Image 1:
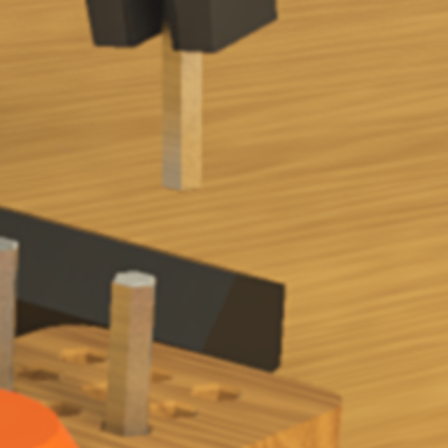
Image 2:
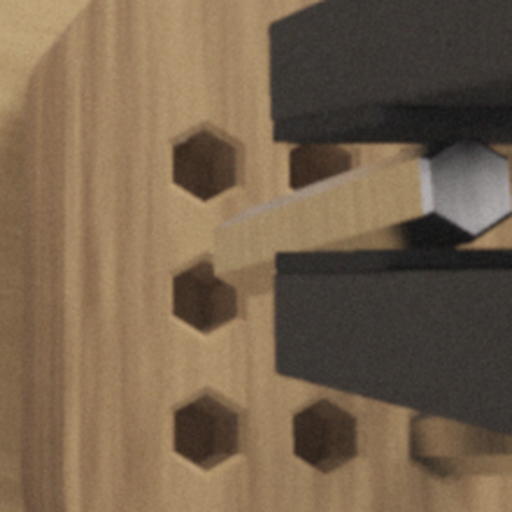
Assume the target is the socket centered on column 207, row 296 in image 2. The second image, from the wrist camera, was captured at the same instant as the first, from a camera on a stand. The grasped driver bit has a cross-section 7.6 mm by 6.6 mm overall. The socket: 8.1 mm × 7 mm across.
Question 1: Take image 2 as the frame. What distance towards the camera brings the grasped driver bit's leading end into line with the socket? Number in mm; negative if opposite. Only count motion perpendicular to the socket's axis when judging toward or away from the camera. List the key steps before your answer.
Image 2: tip at (247,253), socket at (207,296)
Image 1: tip at (182,185), socket at (149,374)
Let g be the gap along the axis, d the offset away from image 2's camera, and s the offset downward in image 2
s ≈ -2.6 mm
In image 2 it looks 4.4 mm out along the axis: 0.32 g + 0.95 d + 0.02 s = 4.4
In image 1 it looks 32.5 mm out along the axis: 0.95 g - 0.3 d + 0.08 s = 32.5
Solving: g = 32.5 mm, d = -6.2 mm
So: -6.2
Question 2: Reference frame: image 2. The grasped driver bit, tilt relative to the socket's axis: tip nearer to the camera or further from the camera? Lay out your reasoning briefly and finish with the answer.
If it were straight, the grasped driver bit would be seen about 20° from end-on
It's seen about 26° from end-on
Its tail end leans 26 - 20 = 6° further from the camera, so its tip points nearer to the camera
So: Nearer
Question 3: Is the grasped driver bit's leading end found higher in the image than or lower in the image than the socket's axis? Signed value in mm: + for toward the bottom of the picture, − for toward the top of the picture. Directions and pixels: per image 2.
-2.6
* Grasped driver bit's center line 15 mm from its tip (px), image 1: (182,101)
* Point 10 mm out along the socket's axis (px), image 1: (152,318)
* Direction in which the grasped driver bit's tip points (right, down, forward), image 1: [-0.01, 0.92, 0.39]
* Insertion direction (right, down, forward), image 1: [-0.06, 0.95, 0.31]
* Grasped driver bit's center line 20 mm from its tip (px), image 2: (360,219)
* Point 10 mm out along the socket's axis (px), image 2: (237,286)
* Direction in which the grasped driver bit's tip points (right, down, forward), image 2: [-0.20, 0.15, 0.97]
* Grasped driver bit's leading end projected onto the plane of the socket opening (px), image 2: (145,292)
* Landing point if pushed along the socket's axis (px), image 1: (172,365)
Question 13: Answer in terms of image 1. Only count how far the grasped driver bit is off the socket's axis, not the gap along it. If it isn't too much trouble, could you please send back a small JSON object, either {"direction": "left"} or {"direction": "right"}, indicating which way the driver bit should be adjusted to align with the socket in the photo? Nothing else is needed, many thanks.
{"direction": "left"}
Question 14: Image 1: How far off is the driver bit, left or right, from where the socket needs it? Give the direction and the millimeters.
4.0 mm right
